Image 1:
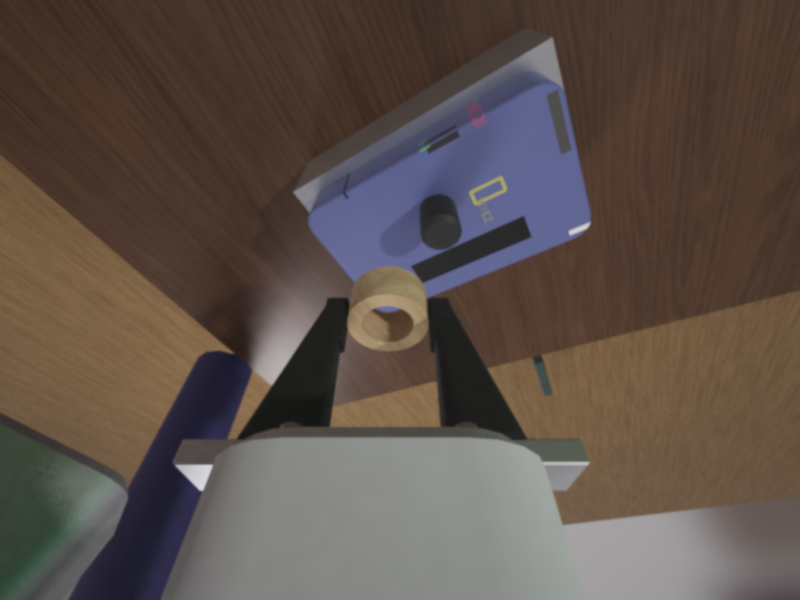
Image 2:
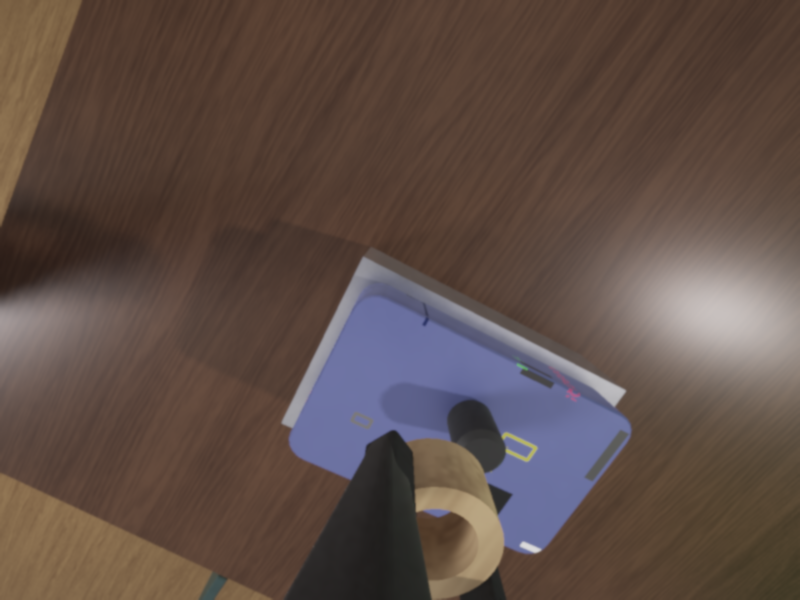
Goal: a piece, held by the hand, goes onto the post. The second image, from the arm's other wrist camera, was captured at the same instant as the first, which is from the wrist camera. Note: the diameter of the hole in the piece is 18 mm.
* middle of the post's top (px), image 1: (441, 235)
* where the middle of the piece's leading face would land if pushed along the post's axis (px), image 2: (421, 421)

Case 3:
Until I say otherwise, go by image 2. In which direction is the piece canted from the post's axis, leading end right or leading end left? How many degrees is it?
0.0°
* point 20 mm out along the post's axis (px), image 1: (446, 263)
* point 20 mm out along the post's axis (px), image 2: (498, 506)
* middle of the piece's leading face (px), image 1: (389, 296)
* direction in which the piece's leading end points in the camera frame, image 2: [0.00, -0.25, 0.97]
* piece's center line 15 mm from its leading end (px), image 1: (387, 324)
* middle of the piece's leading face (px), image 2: (427, 488)
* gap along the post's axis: 27.5 mm

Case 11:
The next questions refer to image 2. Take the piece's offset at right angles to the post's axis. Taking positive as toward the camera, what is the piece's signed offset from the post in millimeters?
+16.9 mm

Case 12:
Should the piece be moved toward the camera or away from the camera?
away from the camera
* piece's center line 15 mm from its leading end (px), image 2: (433, 545)
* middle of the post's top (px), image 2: (481, 456)
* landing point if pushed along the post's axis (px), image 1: (390, 254)
